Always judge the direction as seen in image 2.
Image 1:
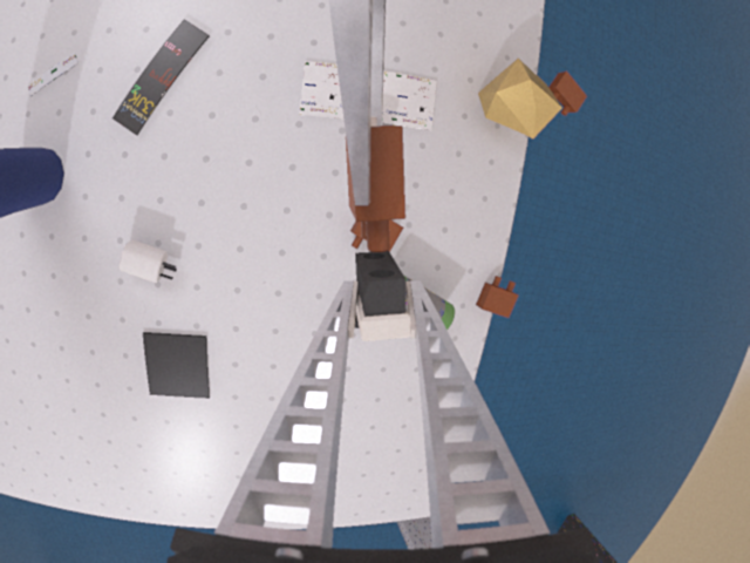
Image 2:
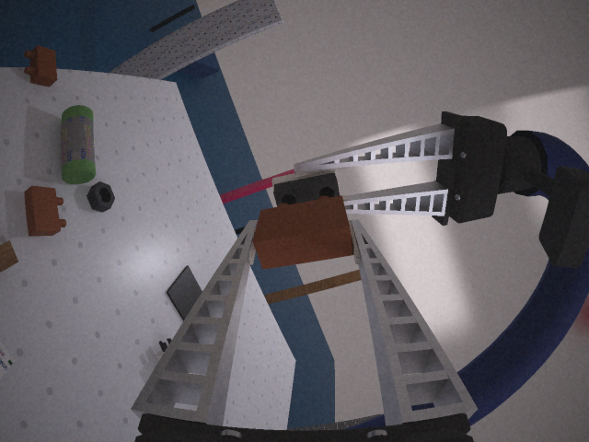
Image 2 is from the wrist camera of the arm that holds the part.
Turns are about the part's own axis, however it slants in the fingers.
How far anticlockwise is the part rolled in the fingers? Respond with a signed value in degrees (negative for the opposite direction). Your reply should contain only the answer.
11
